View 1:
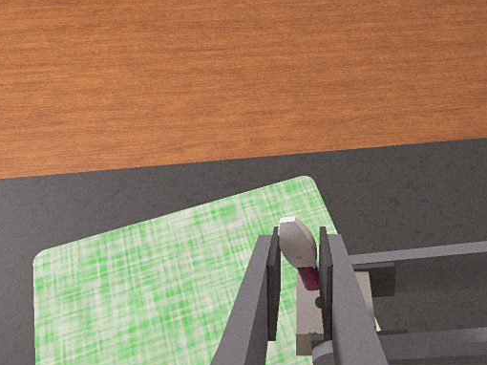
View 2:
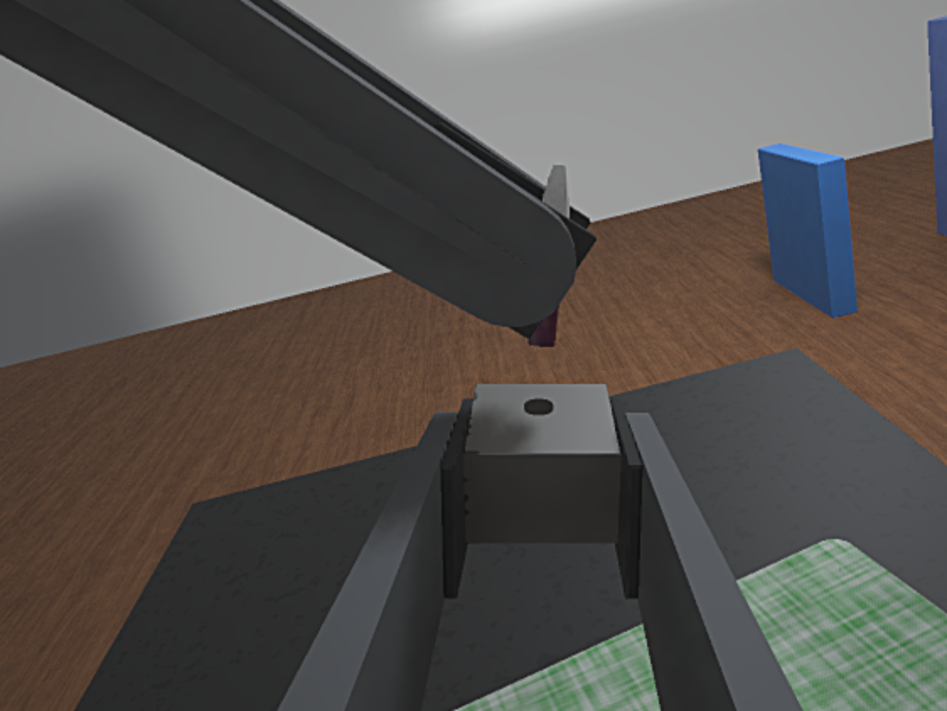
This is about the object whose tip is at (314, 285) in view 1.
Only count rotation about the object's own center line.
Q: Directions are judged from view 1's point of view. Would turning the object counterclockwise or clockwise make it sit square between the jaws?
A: counterclockwise
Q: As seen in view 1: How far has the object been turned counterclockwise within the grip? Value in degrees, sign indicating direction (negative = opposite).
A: -8.5
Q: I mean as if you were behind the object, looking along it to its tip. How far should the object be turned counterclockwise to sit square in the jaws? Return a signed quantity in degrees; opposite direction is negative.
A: 8.5
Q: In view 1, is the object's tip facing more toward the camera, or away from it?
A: away
